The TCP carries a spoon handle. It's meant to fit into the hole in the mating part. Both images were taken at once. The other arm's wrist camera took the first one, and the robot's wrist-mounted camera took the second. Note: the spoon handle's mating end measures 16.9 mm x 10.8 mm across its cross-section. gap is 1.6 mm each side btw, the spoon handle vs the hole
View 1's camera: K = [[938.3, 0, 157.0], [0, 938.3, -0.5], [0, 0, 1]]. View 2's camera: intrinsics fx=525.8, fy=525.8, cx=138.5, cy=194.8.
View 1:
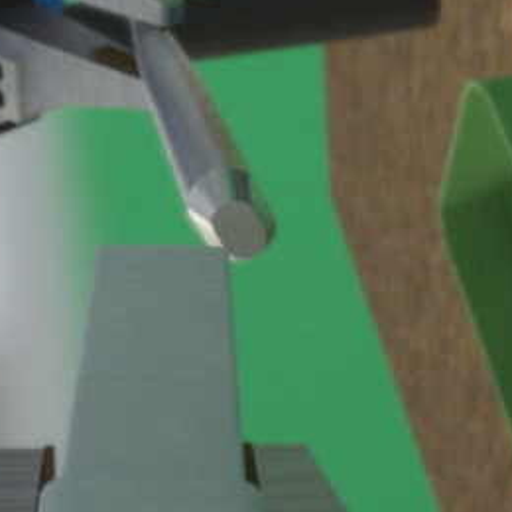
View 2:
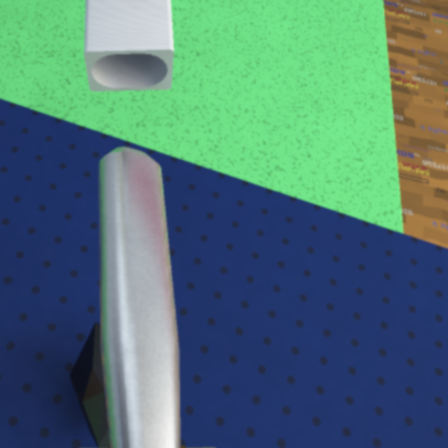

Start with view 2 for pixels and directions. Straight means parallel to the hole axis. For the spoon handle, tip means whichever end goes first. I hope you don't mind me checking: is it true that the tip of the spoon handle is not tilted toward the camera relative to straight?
Yes

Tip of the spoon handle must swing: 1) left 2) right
2

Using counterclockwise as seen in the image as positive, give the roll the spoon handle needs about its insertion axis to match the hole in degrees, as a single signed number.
28

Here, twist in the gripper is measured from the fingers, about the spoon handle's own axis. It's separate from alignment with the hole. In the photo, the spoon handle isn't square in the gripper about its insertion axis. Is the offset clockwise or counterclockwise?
Clockwise

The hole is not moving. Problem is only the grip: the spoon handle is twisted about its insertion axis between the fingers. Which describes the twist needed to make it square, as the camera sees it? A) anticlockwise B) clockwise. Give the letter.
A

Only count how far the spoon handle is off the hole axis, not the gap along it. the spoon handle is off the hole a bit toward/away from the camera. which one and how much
away, 10.7 mm

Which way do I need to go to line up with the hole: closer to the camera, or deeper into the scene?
Closer to the camera.

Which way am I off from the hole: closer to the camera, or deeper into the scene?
Deeper into the scene.
